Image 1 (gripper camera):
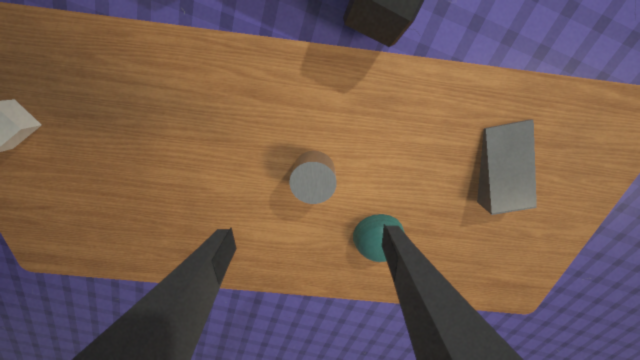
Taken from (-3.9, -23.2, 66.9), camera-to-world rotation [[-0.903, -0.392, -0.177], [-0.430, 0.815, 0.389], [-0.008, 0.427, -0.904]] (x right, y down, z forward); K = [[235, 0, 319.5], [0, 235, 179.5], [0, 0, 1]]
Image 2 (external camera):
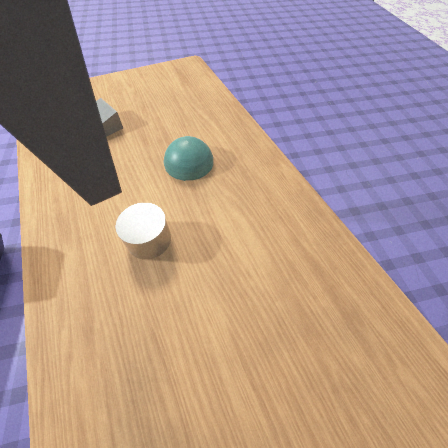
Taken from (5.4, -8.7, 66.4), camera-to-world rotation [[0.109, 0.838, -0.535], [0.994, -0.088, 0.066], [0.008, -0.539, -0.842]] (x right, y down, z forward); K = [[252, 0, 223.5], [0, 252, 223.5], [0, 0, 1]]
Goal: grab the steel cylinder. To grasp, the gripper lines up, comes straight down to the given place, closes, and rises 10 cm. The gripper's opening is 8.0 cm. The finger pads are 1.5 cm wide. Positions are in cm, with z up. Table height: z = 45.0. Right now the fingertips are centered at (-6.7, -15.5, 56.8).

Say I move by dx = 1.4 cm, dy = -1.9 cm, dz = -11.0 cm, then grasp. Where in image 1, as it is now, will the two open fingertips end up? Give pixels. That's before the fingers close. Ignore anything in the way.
(266, 141) and (352, 138)

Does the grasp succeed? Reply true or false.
false

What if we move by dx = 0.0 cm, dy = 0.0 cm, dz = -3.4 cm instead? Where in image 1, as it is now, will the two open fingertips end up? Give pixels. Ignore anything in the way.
(251, 205) and (370, 202)

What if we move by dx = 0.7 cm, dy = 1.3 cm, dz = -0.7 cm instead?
(221, 242) and (357, 239)

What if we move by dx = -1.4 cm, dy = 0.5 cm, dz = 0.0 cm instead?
(255, 252) and (398, 250)

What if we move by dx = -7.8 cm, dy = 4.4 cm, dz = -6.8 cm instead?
(326, 253) and (412, 251)
